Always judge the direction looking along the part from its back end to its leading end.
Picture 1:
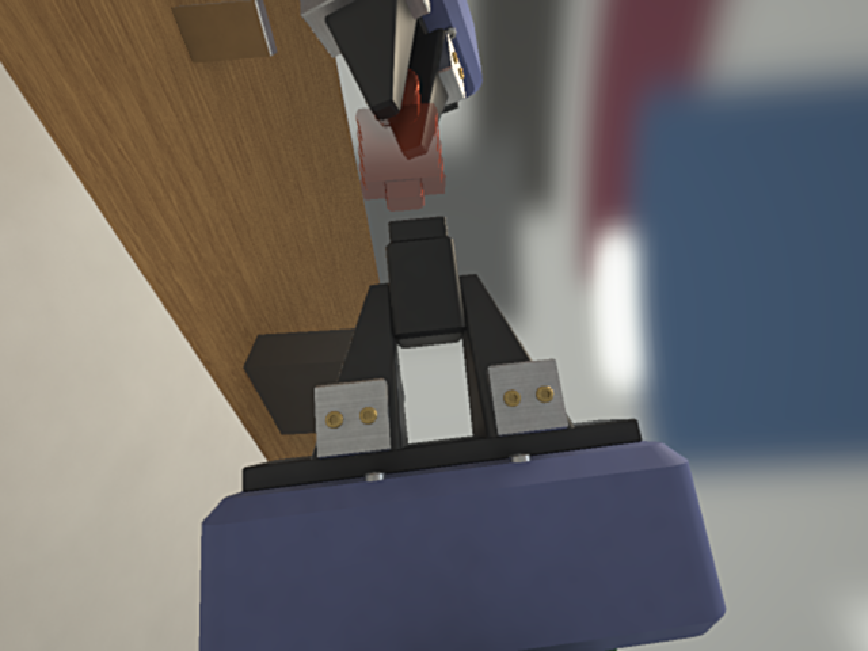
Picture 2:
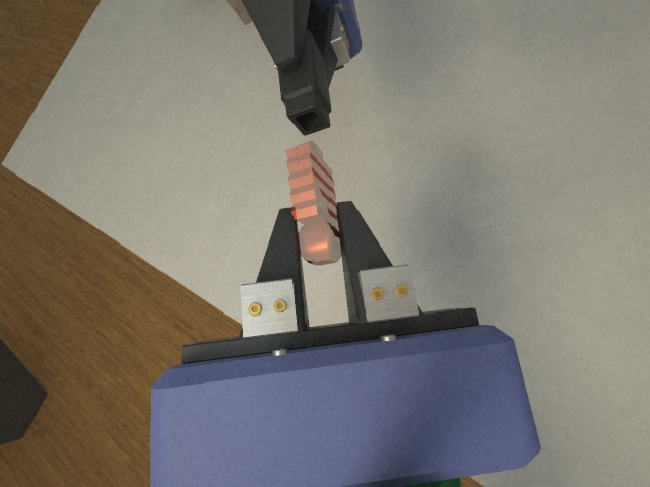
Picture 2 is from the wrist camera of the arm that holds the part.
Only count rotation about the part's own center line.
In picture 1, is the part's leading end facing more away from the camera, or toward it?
Toward

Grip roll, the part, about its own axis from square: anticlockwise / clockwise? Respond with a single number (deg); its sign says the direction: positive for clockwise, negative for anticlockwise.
-22

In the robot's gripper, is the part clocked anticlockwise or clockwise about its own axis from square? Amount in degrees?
Anticlockwise, 22 degrees
